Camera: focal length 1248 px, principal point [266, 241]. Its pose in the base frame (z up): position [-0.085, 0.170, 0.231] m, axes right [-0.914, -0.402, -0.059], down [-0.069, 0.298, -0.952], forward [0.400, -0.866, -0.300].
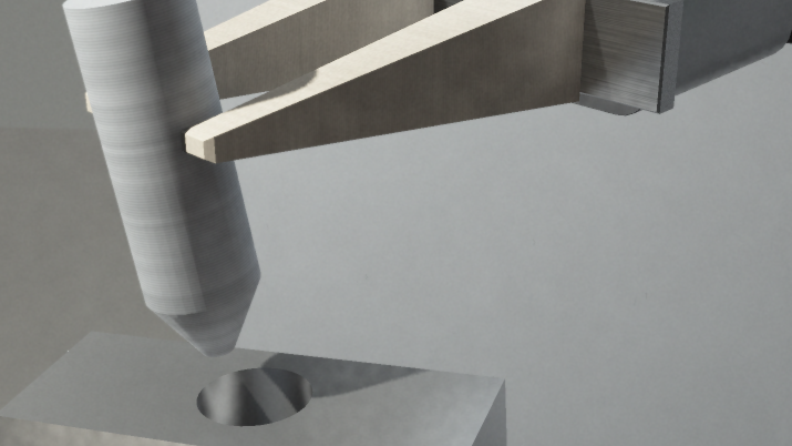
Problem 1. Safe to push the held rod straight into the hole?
Not yet. Swing the held rod's rear end 6.7 degrees to the right, pivoting on its tip. Shift the held rod 0.0061 m to the right and 0.0021 m toward the viewer. Then guide it straight in.
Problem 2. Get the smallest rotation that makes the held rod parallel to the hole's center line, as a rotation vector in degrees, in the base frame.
[3, -6, 1]
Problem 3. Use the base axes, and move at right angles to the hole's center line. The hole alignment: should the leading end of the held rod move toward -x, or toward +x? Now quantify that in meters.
0.0064 m -x
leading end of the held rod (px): [218, 349]
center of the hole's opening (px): [254, 395]
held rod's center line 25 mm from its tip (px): [190, 238]
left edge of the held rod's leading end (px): [202, 352]
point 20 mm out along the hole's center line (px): [244, 308]
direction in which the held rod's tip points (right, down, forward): [0.21, 0.90, 0.37]
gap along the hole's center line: 0.0106 m
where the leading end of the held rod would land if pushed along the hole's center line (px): [224, 394]
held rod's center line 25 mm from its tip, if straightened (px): [205, 236]
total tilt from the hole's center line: 6.7 degrees
